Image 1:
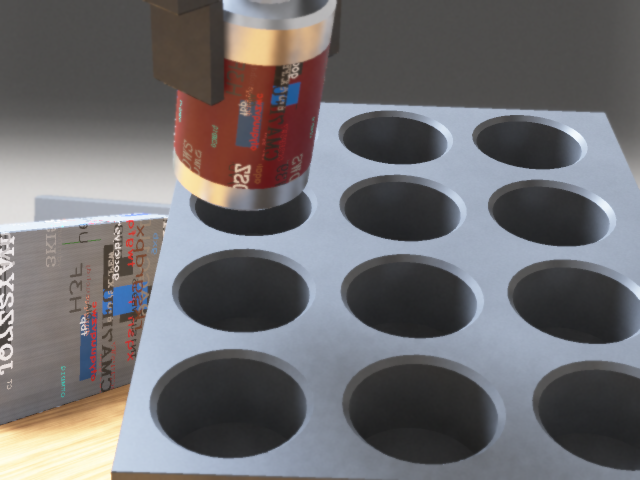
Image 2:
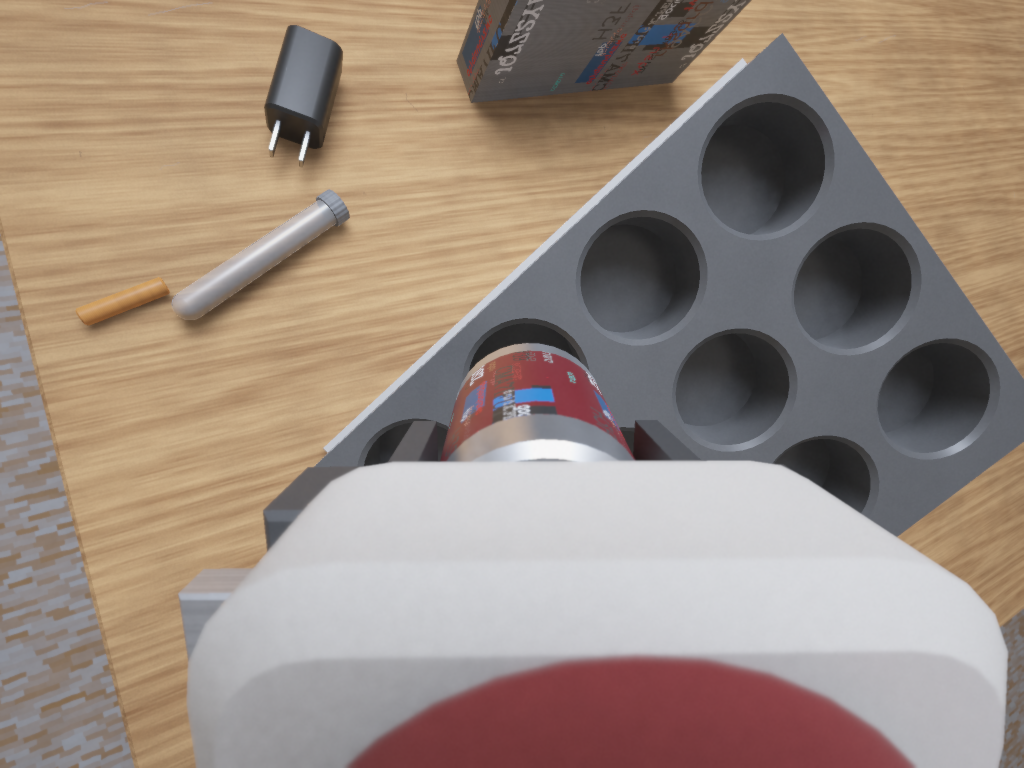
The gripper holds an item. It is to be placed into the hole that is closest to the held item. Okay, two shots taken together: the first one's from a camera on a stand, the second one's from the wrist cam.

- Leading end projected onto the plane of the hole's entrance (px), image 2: [522, 381]
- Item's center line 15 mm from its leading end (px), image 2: [530, 435]
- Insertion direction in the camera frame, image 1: [-0.04, 0.84, 0.54]
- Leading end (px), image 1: [240, 173]
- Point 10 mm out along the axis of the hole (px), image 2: [527, 388]
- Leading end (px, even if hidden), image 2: [528, 412]
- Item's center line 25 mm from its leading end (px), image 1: [248, 102]
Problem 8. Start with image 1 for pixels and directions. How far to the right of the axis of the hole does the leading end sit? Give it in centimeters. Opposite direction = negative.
-0.1
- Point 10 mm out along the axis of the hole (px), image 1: [244, 262]
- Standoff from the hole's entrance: 4.3 cm
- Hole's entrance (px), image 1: [244, 288]
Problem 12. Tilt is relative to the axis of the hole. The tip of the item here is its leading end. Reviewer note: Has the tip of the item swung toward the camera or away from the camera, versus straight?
The tip has swung 6° away from the camera.
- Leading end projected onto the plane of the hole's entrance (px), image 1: [240, 289]
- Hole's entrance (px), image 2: [526, 382]
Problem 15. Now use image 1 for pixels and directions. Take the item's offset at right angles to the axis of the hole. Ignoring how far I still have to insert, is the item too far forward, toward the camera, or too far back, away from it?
It's too far forward.
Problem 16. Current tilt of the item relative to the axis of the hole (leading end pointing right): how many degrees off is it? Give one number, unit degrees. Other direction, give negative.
-5
